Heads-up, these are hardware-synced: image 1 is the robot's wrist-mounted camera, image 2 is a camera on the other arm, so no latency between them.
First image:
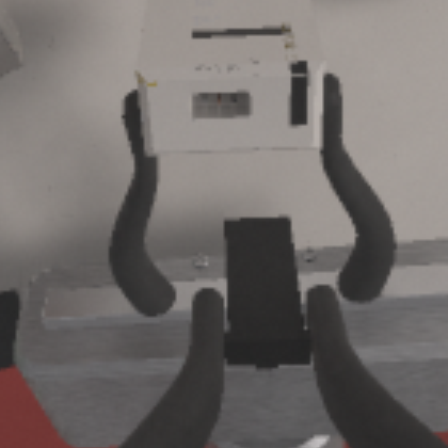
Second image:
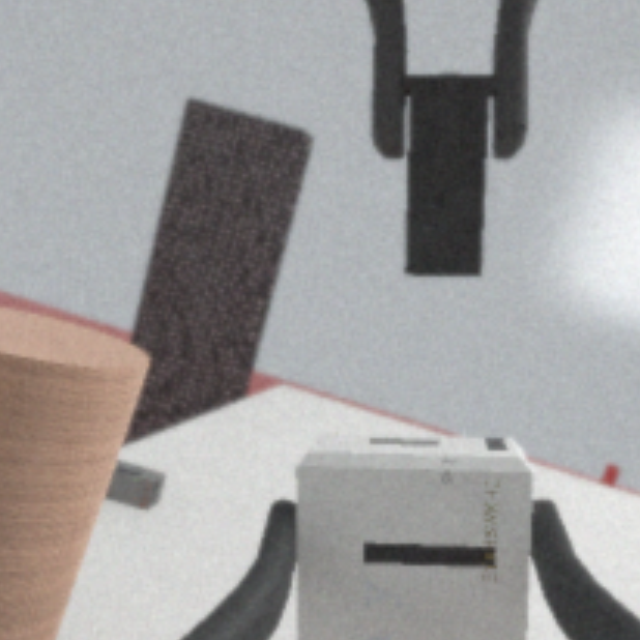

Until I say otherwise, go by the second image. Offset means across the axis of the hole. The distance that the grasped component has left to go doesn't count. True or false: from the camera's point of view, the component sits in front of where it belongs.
True
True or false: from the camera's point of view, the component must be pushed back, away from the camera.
True
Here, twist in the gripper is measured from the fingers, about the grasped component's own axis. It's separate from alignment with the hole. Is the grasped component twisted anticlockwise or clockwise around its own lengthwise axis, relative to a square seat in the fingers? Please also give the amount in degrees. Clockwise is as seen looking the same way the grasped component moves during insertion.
0 deg
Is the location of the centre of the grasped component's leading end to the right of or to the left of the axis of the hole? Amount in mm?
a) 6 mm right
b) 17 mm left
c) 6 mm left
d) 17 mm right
a
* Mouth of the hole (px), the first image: (219, 105)
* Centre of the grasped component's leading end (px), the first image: (257, 227)
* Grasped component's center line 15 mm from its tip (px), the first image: (262, 286)
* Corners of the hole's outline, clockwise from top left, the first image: (188, 94), (250, 91), (250, 117), (190, 119)
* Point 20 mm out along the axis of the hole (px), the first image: (220, 161)
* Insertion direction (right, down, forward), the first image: [0.02, -0.60, 0.80]
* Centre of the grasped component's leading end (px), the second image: (442, 276)
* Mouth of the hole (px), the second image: (403, 441)
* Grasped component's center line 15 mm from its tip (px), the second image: (446, 178)
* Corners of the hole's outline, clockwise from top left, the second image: (368, 438), (439, 439), (439, 445), (365, 444)
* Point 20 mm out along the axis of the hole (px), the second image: (404, 327)
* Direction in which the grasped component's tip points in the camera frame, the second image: [-0.02, 0.98, 0.18]
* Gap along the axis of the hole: 28 mm
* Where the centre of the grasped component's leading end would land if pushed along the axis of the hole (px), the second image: (439, 453)
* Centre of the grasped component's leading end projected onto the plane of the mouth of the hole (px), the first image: (251, 142)
